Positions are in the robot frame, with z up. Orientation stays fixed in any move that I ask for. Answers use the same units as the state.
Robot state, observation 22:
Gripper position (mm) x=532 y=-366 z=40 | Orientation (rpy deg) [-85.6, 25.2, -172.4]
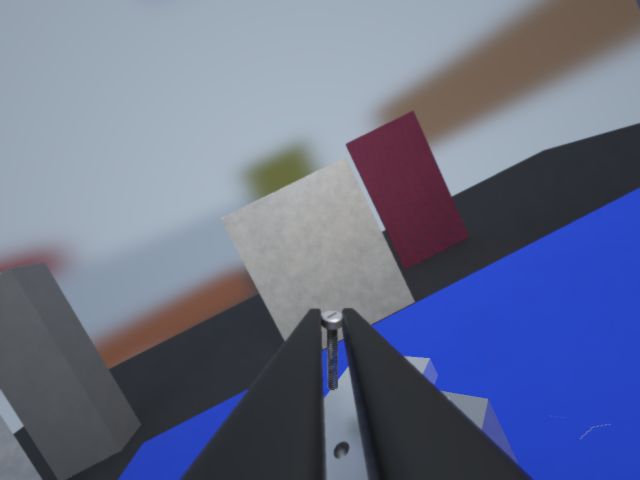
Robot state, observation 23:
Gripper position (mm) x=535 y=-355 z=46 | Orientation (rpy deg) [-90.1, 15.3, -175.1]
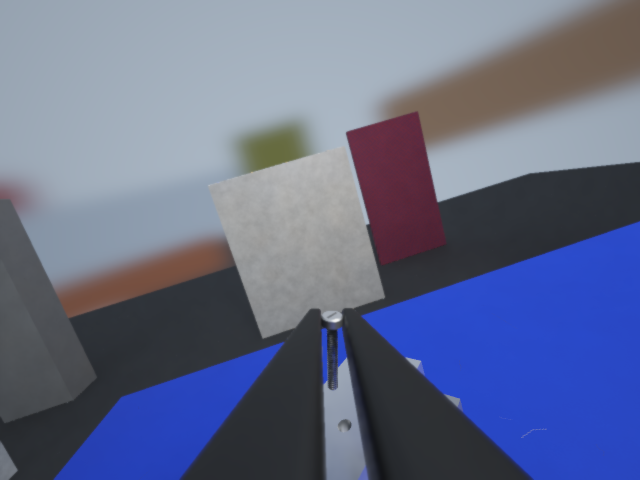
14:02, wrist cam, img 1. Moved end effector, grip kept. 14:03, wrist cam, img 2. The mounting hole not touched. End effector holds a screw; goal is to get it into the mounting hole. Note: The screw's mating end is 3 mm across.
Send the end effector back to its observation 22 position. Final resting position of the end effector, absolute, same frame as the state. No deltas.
x=532 y=-366 z=40
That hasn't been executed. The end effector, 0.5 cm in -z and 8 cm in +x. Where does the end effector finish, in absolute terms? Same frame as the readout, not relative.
x=615 y=-355 z=41
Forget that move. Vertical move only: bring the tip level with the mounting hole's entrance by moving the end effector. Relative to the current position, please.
x=0 y=0 z=-12
